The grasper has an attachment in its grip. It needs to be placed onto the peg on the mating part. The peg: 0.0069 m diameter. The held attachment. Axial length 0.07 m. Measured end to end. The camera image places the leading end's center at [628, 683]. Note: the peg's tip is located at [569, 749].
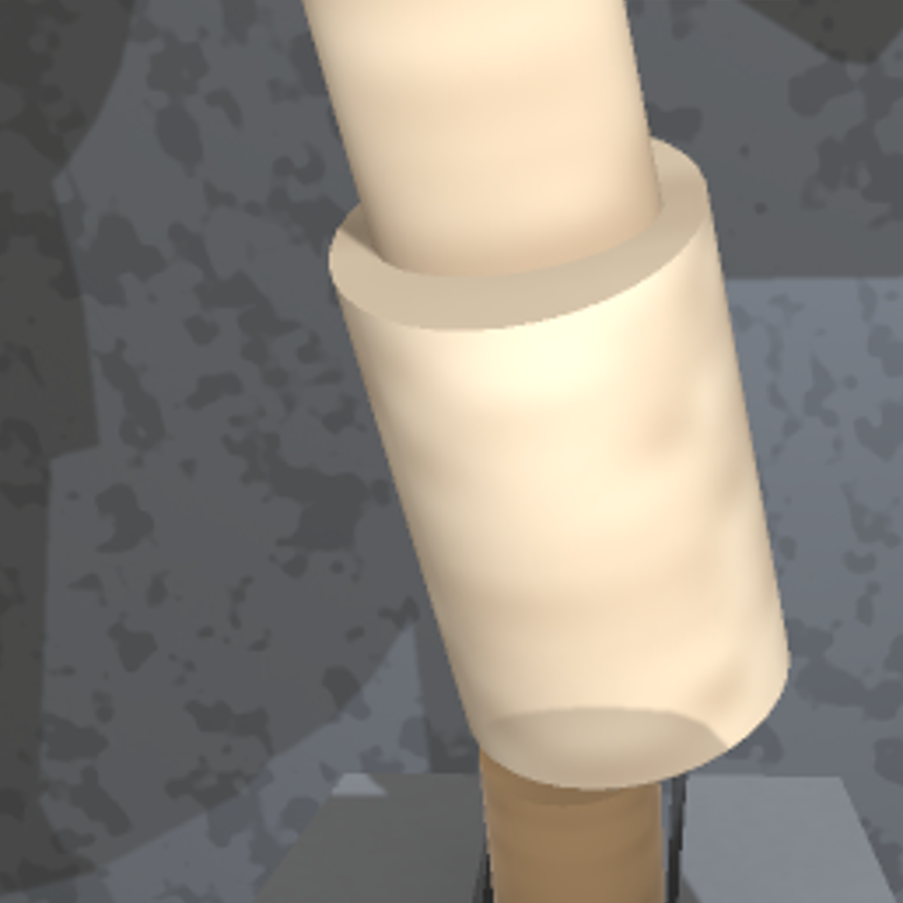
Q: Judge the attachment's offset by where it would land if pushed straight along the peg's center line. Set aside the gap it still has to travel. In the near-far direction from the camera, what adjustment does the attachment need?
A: Move it farther from the camera.
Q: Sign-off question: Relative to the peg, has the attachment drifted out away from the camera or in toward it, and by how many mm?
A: In toward the camera, 1.5 mm
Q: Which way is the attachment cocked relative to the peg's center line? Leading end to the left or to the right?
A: Right
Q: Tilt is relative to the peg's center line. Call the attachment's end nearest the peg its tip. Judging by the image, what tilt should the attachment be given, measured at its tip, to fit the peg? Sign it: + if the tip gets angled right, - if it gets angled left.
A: -8°
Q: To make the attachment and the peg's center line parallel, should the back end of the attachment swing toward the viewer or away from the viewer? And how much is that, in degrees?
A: Away, 2°
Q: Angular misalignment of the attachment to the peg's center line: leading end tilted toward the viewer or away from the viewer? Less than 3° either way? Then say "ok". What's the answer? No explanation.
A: ok
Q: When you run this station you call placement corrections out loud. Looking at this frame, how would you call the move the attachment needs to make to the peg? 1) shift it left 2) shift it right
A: 1
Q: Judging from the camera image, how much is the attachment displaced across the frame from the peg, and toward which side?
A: 2.4 mm toward the right
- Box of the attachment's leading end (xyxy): [467, 581, 788, 795]
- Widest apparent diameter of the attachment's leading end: 327 px
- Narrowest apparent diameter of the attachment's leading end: 204 px
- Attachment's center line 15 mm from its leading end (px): [542, 326]
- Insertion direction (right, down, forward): [0.00, 0.72, 0.70]
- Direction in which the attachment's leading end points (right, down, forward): [0.14, 0.67, 0.73]
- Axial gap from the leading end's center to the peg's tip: 4.0 mm
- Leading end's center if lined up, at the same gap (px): [562, 663]
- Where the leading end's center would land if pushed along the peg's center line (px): [632, 769]
